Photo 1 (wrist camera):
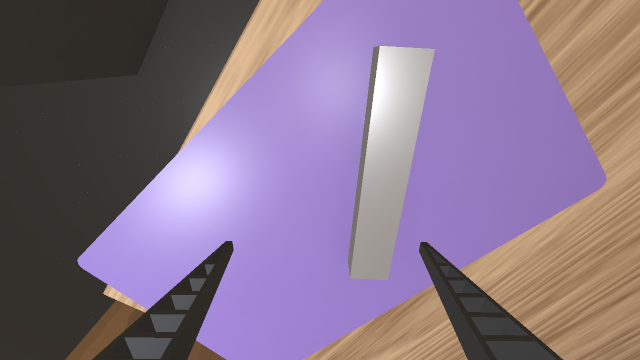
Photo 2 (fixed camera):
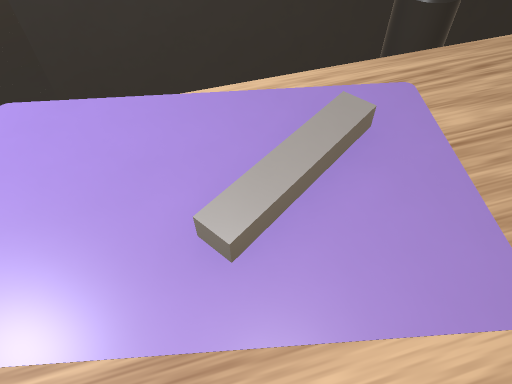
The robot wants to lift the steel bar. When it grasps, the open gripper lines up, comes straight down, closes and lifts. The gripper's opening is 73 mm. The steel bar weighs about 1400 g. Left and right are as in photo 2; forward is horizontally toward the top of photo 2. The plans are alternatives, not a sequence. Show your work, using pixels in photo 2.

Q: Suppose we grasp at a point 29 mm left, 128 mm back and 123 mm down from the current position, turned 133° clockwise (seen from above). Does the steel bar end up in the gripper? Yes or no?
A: Open fingertips: (181, 245) and (282, 230)
Their height above the table: 16 mm
Way in: clear.
The fingers overlap it by 9 mm from their tips.
They meet a corner or a slope.
That's too steep for friction to hold.
Answer: No

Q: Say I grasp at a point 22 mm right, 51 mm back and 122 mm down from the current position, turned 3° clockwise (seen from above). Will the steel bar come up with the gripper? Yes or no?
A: Open fingertips: (262, 142) and (332, 180)
Their height above the table: 16 mm
Way in: clear.
The fingers overlap it by 9 mm from their tips.
Width at the pads: 36 mm
Once gripped, the pads press on it head-on.
Weight: about 1400 g
Center of mass: (295, 164), 1 mm horizontally from the middle of where it's gripped
The pads can hold that.
Answer: Yes

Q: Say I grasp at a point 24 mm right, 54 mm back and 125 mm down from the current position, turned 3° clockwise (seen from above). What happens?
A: Open fingertips: (265, 146) and (335, 185)
Their height above the table: 14 mm
Way in: clear.
The fingers overlap it by 11 mm from their tips.
Width at the pads: 36 mm
Once gripped, the pads press on it head-on.
Weight: about 1400 g
Center of mass: (295, 164), 1 mm horizontally from the middle of where it's gripped
The pads can hold that.
Answer: It's held firmly, and lifts cleanly.
